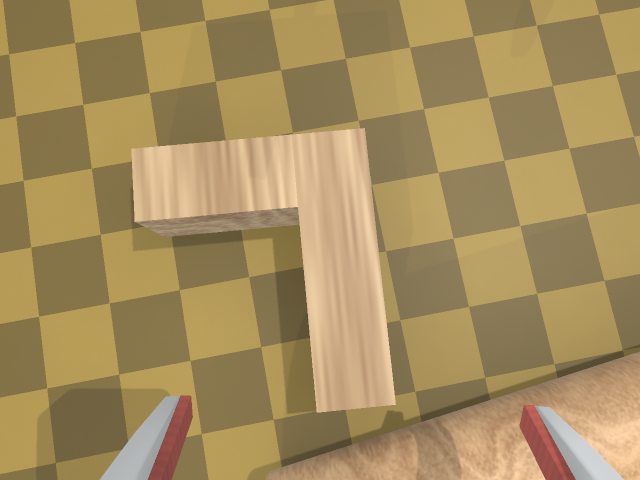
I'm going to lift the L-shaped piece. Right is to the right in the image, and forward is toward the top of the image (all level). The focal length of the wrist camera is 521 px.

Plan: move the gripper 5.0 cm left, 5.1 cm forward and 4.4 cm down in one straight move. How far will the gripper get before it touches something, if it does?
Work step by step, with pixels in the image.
Path of the gripper's tip: (356, 410) to (189, 222)
Height above the table: 6.8 cm to 2.4 cm
After 6.6 cm, a finger hits the L-shaped piece at (339, 264).
Answer: About 6.6 cm
